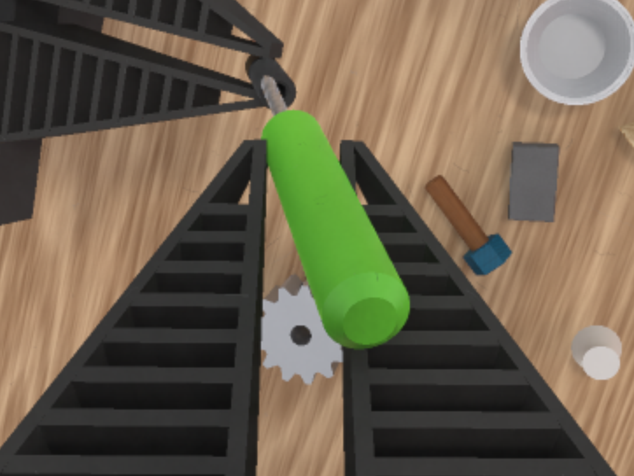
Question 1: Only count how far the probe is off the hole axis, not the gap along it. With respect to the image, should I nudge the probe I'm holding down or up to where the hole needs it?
down

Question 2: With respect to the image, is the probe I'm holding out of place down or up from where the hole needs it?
up

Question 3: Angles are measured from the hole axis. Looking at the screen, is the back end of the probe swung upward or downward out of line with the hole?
downward

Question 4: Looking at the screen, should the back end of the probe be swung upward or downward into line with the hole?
upward

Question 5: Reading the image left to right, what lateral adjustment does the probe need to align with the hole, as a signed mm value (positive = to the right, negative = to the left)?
+3 mm

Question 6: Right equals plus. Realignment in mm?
3 mm

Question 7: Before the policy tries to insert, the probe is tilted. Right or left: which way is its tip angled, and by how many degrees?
Left, 2 degrees

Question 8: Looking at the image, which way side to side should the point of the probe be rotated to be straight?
Right
